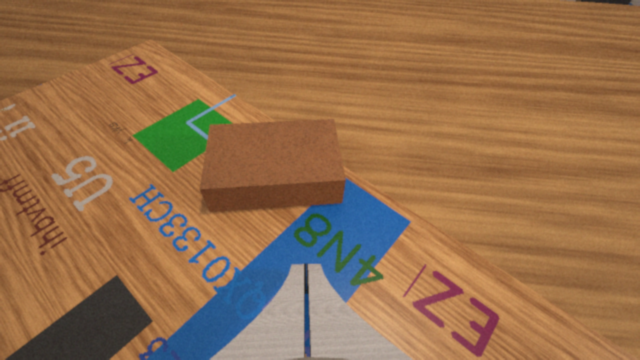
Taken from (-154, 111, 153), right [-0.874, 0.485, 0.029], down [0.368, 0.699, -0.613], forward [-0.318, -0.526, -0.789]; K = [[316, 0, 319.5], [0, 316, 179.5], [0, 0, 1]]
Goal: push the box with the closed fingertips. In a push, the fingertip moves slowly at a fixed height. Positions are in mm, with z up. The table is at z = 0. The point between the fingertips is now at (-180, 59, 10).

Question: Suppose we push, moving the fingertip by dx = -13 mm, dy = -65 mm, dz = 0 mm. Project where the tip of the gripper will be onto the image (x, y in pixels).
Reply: (274, 165)

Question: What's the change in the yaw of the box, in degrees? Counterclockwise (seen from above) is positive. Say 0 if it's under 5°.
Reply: 0
